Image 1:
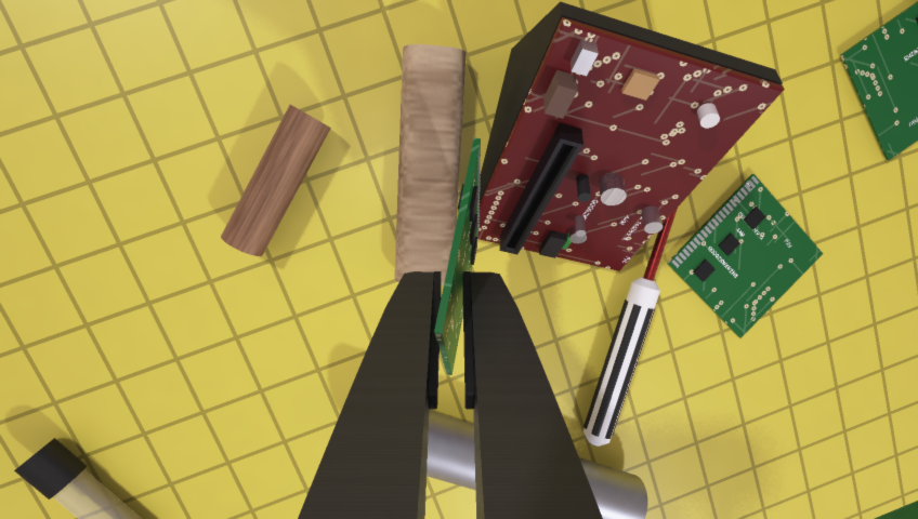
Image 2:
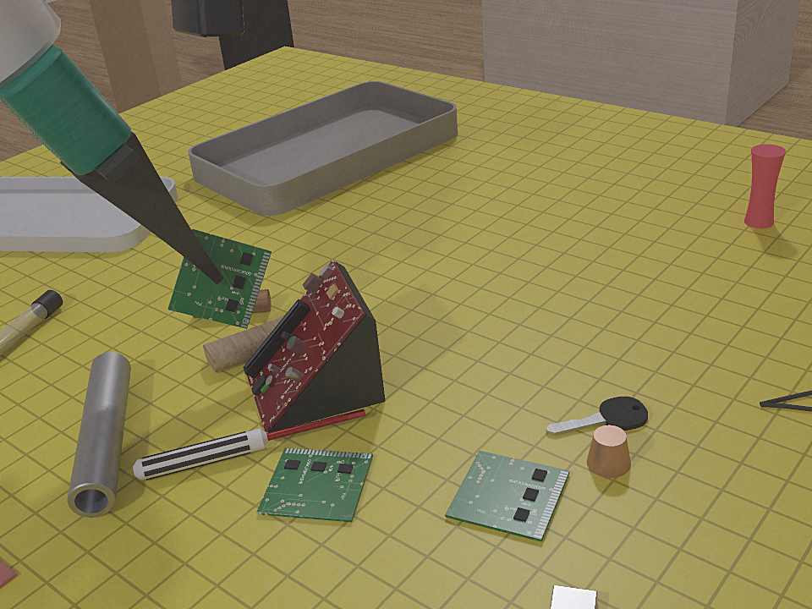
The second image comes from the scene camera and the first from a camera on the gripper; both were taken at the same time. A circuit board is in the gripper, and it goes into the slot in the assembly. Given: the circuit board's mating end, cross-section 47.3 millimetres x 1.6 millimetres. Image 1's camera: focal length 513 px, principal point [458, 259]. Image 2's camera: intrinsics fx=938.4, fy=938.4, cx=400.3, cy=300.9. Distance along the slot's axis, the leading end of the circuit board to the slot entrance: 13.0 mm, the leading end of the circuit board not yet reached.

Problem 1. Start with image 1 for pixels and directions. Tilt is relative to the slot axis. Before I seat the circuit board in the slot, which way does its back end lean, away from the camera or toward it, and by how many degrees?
Away from the camera, by 15 degrees.
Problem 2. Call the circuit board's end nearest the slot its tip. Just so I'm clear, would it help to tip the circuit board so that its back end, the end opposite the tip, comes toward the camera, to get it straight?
Yes
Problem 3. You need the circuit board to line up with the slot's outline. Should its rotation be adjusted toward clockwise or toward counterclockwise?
It should be adjusted toward clockwise.
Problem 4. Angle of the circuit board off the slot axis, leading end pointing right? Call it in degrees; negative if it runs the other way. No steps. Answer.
7
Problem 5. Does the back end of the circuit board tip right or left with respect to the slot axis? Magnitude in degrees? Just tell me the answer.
7° left
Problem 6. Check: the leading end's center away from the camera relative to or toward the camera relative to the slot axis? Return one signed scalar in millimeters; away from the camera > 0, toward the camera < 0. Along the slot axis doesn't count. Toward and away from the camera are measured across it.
-19
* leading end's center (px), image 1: [477, 189]
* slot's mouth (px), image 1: [536, 204]
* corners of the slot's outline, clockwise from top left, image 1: [564, 145], [573, 148], [514, 250], [506, 248]
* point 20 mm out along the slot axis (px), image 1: [537, 254]
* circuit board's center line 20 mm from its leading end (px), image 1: [464, 256]
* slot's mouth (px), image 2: [271, 336]
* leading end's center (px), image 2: [259, 290]
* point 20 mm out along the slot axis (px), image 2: [243, 321]
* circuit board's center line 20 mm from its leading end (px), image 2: [226, 281]
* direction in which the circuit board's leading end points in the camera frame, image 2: [0.87, 0.24, 0.43]
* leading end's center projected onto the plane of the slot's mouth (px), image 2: [276, 300]
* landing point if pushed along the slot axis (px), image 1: [479, 157]
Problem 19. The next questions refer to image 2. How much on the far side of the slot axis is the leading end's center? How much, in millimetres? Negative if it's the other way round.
17
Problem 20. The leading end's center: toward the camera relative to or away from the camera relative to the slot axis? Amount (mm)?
17 mm away
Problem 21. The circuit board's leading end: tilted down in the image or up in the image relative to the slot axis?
up
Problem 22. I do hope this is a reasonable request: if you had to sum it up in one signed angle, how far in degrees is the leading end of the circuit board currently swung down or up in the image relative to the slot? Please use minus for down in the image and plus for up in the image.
+14°
